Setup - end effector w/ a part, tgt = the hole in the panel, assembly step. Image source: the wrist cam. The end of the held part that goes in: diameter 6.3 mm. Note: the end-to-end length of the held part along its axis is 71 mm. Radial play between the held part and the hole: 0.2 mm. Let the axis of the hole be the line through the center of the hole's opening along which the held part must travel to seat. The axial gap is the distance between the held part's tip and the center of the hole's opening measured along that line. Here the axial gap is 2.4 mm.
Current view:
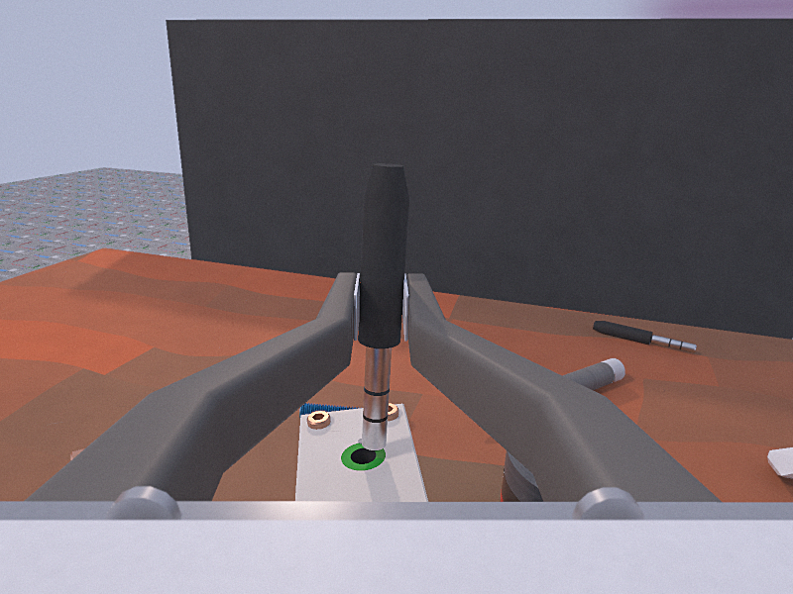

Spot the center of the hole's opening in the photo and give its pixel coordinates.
[363, 456]
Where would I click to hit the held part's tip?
[373, 446]
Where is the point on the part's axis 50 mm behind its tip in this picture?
[383, 260]
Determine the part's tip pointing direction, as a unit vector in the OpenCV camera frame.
[-0.06, 0.95, 0.32]
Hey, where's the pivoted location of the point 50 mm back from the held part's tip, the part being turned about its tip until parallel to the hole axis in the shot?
[358, 263]
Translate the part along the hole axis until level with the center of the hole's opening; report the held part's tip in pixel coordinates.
[374, 454]
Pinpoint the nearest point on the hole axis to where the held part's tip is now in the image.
[362, 448]
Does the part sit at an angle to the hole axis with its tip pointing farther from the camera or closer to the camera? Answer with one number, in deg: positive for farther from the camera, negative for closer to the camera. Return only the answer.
-2
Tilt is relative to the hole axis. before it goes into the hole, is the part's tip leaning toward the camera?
yes
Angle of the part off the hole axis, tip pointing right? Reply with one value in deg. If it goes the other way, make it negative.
-6
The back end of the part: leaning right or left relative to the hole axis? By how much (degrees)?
right, 6°
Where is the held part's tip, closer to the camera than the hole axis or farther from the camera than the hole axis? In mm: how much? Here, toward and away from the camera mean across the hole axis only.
farther, 0.2 mm
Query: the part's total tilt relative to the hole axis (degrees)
7°
